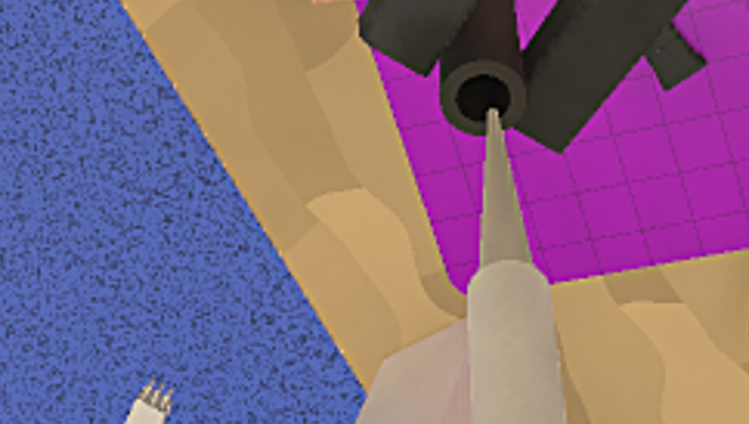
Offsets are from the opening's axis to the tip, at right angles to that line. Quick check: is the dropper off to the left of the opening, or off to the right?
It's off to the right.
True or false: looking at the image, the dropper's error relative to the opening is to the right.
True
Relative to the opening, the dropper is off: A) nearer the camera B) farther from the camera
B
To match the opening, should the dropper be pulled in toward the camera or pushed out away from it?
Pulled in
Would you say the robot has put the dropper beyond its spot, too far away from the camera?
Yes
